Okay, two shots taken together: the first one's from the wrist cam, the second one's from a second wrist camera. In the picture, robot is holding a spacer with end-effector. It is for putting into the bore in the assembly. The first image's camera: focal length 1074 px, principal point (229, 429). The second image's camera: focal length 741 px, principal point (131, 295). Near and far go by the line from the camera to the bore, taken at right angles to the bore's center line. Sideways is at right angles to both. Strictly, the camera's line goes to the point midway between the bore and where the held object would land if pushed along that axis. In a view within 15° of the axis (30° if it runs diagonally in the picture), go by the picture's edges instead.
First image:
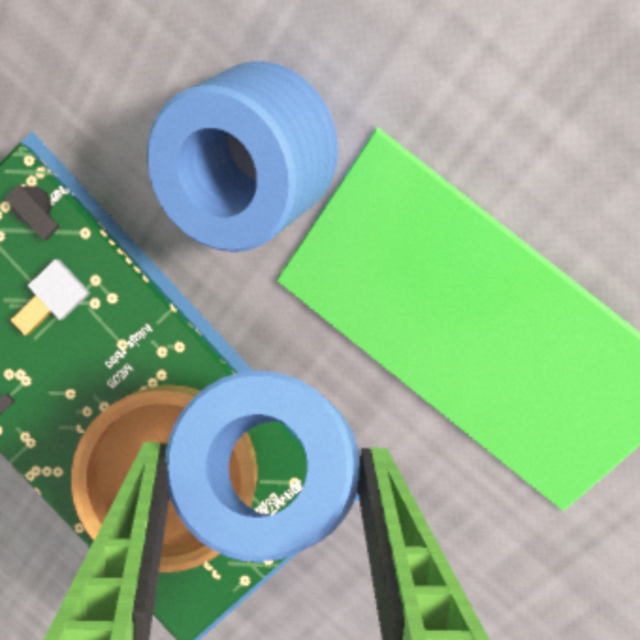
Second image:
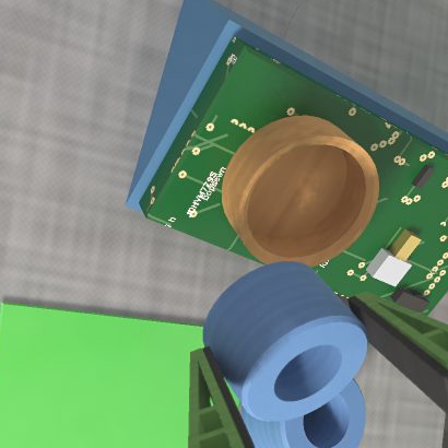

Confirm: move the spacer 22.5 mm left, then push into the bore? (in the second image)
Not yet. That move goes the wrong way. Swing the spacer's rear end 3.7 degrees left and 11.7 degrees towards the camera, pivoting on its leading end. Shift the spacer 22.5 mm right. Then push it straight in.

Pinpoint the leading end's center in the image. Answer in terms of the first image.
(274, 468)

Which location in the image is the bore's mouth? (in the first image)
(162, 482)

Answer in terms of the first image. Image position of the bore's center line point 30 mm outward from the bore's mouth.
(138, 513)

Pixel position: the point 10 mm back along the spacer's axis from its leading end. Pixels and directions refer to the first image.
(265, 466)

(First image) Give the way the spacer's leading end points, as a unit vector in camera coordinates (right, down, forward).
[0.19, 0.05, 0.98]

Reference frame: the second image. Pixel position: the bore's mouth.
(309, 206)

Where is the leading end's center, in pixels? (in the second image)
(262, 314)

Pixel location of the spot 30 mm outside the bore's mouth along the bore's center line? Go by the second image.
(369, 273)

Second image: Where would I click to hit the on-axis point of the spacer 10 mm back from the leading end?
(286, 345)

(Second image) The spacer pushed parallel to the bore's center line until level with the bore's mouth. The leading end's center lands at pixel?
(230, 262)

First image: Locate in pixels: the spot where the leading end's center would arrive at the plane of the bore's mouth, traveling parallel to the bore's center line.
(276, 449)
